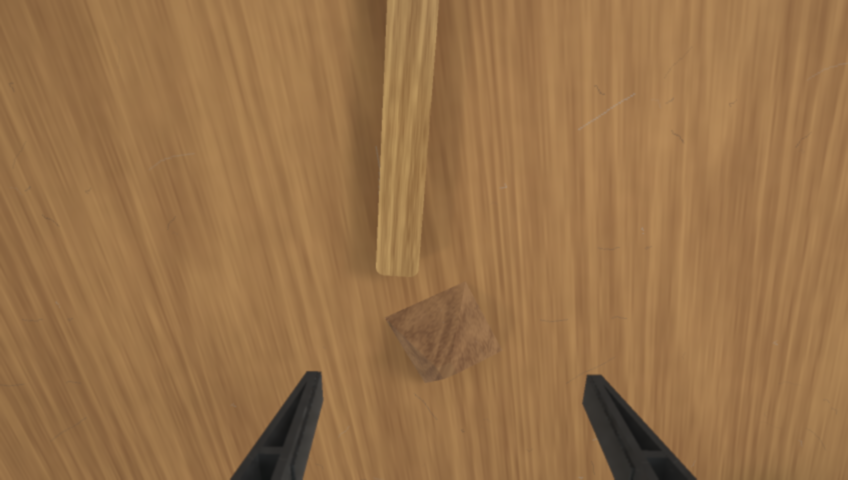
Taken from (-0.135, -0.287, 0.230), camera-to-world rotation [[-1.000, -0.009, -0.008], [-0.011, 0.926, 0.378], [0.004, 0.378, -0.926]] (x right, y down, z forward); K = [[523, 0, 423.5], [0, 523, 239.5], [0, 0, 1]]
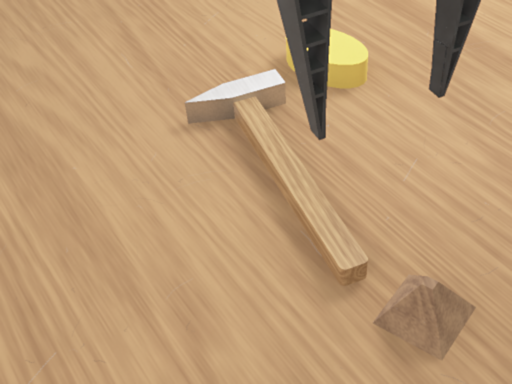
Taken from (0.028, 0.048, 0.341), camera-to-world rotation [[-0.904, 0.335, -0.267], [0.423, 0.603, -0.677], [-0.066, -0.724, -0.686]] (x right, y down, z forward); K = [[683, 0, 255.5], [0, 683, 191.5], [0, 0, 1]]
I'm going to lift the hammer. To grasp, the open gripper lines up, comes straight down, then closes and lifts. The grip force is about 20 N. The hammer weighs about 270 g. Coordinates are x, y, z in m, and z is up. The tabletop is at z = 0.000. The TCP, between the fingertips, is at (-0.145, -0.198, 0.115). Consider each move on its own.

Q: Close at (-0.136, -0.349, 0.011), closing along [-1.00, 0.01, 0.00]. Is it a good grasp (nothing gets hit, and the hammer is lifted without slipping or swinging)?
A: Yes.

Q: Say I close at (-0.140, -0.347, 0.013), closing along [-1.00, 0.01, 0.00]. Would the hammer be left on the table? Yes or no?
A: No

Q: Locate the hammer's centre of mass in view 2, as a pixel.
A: (249, 106)

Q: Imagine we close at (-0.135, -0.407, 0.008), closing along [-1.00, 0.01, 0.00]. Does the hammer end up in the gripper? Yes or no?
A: No

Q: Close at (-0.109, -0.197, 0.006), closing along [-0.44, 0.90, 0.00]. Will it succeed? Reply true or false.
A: false

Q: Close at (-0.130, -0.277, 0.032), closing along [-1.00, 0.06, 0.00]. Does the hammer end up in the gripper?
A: No
